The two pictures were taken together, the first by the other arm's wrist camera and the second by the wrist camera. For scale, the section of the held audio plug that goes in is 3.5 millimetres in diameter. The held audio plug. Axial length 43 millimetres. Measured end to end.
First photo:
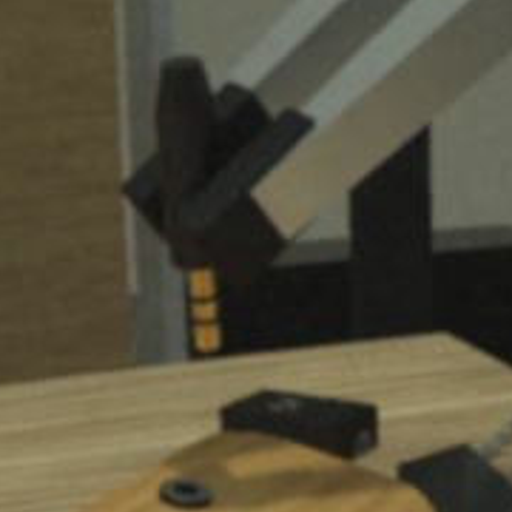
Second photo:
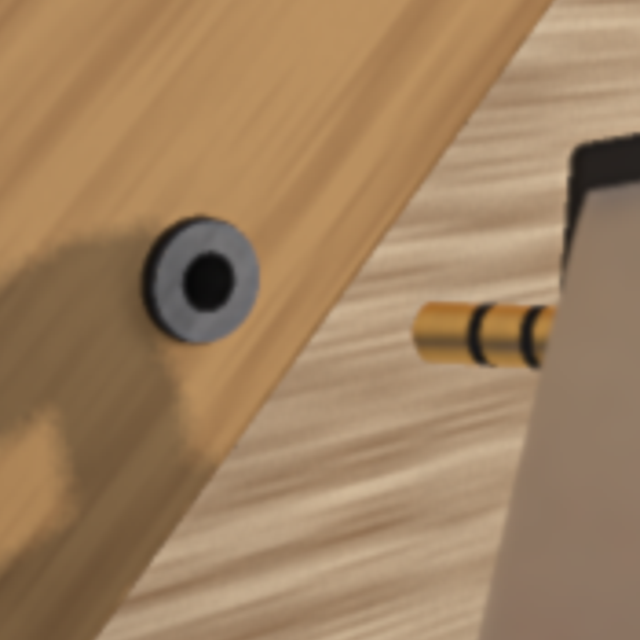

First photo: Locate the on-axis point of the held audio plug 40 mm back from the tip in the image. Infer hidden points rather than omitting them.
(183, 81)

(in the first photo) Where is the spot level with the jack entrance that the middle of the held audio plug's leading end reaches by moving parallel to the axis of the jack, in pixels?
(186, 489)

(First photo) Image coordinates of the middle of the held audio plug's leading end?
(209, 346)

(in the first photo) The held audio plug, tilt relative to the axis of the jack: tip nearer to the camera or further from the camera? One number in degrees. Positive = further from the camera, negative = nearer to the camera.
+9

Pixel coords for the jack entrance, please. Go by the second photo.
(208, 282)

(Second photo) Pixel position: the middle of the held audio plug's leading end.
(424, 331)

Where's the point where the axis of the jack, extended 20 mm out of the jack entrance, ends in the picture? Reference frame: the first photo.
(206, 364)

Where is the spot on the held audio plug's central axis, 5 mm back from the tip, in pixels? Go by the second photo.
(496, 335)

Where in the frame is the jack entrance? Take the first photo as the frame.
(186, 489)

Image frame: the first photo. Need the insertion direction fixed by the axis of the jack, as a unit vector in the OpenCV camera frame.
[-0.21, 0.88, 0.43]

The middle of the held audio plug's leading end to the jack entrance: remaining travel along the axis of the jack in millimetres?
22.7 mm

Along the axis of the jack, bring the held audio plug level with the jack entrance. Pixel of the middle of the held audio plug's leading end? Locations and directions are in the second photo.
(208, 281)

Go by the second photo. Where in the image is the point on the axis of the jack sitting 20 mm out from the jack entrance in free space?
(395, 326)

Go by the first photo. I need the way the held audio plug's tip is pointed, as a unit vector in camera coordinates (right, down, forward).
[0.02, 0.81, 0.59]
